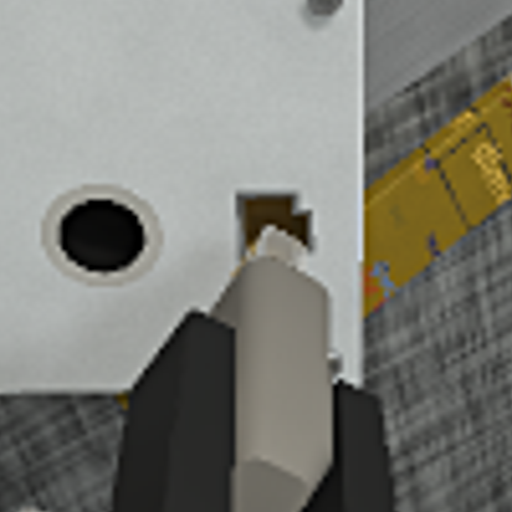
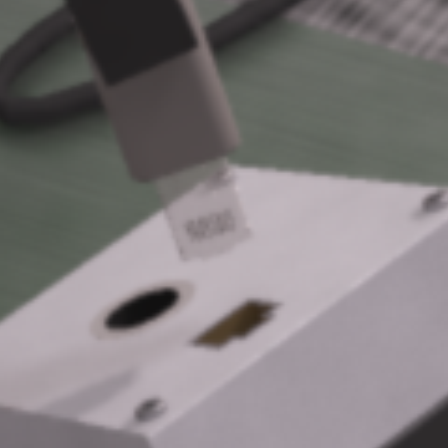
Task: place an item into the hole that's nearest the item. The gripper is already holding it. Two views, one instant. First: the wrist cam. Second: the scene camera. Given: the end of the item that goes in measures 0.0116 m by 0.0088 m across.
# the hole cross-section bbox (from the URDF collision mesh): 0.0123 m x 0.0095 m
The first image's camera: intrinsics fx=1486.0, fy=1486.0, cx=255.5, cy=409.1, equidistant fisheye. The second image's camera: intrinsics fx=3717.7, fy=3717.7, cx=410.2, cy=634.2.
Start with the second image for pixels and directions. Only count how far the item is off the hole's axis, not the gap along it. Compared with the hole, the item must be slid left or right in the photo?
Left

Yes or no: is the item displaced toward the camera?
No

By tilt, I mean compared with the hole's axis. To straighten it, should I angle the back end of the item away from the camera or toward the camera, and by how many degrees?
Toward the camera, 3 degrees

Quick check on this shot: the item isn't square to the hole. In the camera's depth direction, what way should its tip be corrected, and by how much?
Away from the camera, 3°

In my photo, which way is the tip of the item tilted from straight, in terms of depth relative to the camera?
Toward the camera

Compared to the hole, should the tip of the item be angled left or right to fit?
Right.

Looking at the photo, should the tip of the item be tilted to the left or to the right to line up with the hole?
To the right.
